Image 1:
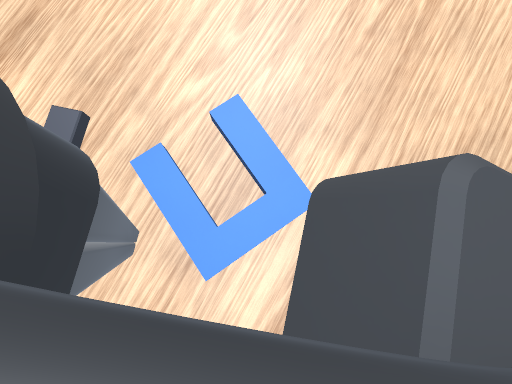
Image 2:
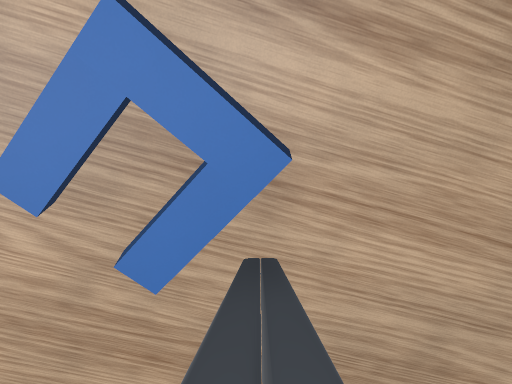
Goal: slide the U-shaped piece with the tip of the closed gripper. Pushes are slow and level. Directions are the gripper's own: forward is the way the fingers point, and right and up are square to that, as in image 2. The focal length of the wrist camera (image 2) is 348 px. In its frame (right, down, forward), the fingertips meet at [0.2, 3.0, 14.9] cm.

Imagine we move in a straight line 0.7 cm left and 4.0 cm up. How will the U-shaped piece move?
It slides, and turns counterclockwise by about 15° (seen from above).

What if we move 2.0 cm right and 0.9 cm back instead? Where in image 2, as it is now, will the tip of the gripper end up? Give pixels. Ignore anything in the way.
[309, 274]
